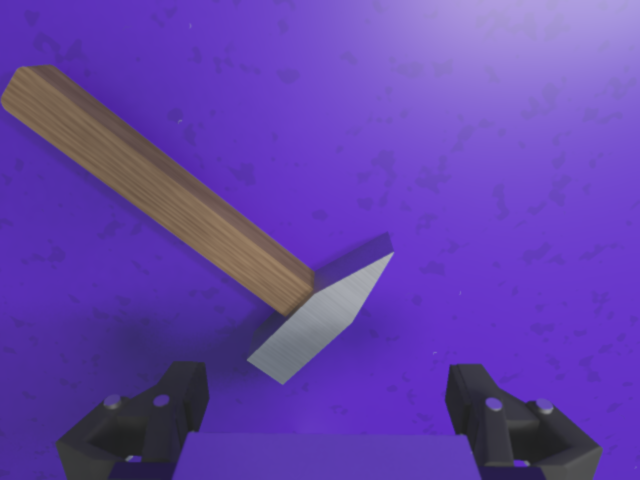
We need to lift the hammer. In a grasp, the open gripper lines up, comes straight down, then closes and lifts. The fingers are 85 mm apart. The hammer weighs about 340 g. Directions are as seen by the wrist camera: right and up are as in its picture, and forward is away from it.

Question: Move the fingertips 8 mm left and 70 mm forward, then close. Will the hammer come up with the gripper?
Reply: Yes.

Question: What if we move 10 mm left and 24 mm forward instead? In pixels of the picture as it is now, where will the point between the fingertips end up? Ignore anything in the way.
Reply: [302, 362]

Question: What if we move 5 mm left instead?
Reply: [313, 380]

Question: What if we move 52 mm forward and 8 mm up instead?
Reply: [325, 329]

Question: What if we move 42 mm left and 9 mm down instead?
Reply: [207, 406]

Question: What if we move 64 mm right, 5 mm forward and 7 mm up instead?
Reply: [499, 357]

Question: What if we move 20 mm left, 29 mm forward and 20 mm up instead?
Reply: [278, 313]

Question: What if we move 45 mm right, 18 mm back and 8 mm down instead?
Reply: [470, 424]
